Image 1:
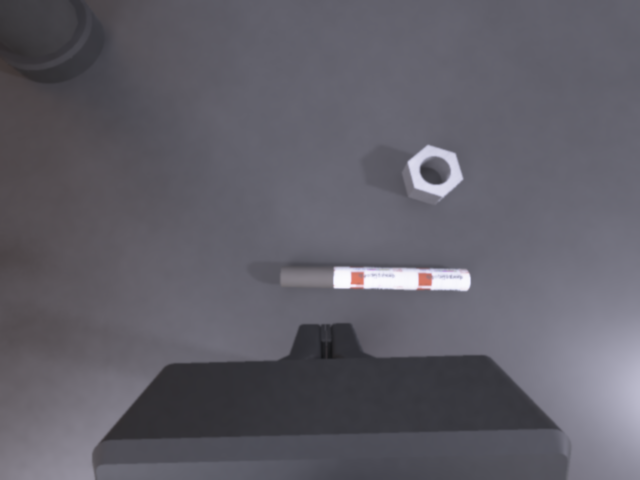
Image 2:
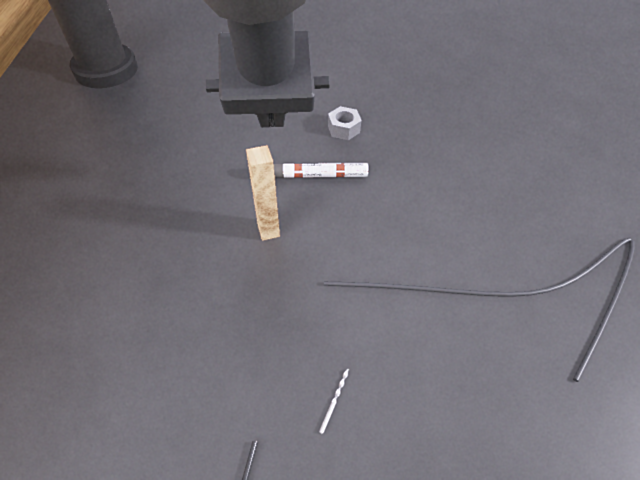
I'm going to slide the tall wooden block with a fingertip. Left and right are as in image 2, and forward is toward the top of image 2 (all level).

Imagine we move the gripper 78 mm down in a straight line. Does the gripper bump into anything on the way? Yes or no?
Yes
